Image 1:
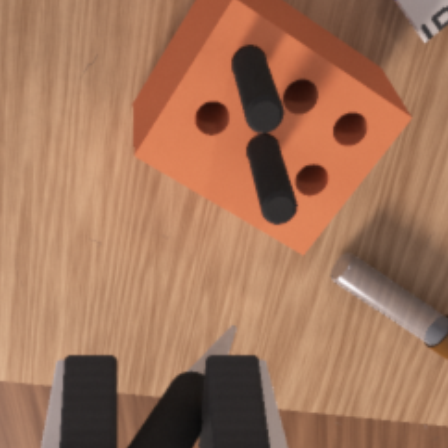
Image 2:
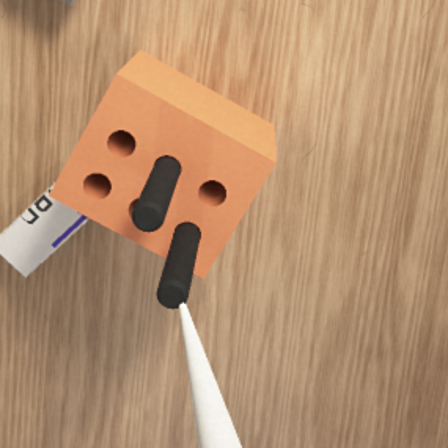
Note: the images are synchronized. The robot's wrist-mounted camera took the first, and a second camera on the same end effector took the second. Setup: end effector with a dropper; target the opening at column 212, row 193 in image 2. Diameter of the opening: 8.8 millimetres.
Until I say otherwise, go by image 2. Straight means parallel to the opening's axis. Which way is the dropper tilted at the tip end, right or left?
Left

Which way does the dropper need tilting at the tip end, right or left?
Right

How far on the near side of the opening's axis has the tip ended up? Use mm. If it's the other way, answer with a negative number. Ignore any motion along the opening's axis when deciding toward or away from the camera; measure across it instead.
12

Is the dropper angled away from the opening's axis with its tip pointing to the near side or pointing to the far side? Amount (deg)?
9 deg to the near side

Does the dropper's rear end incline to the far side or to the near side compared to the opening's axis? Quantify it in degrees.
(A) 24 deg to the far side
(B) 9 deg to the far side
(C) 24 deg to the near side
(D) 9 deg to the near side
B

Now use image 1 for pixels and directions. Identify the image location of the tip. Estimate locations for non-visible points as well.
(233, 328)

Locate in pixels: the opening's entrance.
(212, 118)

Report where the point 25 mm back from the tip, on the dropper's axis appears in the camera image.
(205, 374)

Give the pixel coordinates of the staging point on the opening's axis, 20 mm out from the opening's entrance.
(218, 149)

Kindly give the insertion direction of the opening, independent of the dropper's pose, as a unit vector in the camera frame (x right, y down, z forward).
[0.00, -0.63, 0.78]

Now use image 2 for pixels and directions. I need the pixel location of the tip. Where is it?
(182, 306)

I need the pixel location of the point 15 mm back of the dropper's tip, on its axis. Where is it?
(199, 370)

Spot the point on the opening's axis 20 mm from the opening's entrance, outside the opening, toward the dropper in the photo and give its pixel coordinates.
(206, 222)

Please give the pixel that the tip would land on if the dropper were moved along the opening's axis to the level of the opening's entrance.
(214, 157)

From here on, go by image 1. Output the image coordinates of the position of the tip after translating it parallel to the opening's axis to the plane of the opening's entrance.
(206, 163)

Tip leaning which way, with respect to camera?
Away from the camera.

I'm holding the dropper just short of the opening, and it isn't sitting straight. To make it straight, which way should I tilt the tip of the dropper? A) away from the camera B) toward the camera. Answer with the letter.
B
